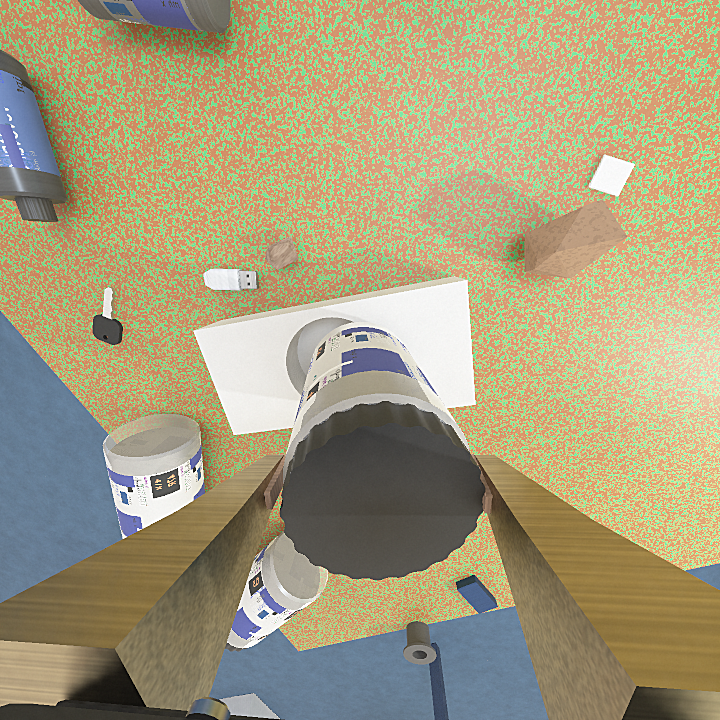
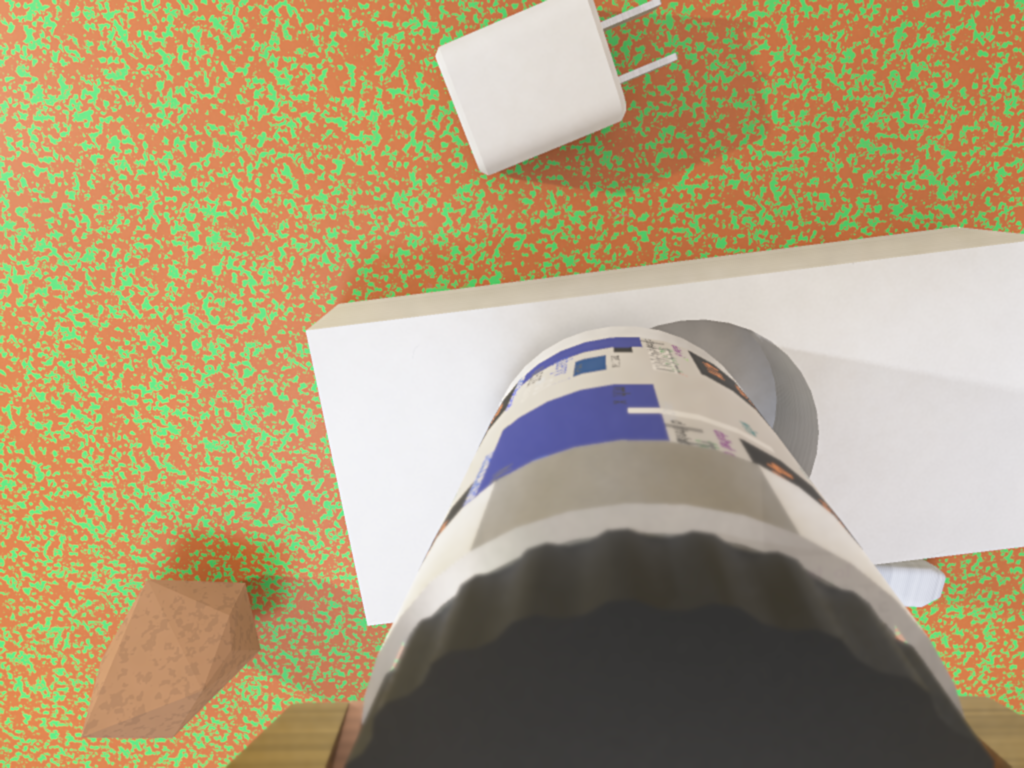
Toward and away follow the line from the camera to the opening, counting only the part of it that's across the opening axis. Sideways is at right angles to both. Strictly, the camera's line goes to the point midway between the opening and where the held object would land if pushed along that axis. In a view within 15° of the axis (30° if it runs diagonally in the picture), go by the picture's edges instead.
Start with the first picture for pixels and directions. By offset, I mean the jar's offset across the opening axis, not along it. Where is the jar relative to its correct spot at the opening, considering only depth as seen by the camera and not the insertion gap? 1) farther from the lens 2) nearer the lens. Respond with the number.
2
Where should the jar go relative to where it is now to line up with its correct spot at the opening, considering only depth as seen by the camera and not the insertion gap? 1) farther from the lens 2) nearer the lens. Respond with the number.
1
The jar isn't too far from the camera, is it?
No, it isn't.
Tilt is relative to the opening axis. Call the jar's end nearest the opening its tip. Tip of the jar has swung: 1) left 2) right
1
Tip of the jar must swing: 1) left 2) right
2
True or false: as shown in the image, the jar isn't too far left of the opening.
True
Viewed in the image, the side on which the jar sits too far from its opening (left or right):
Right
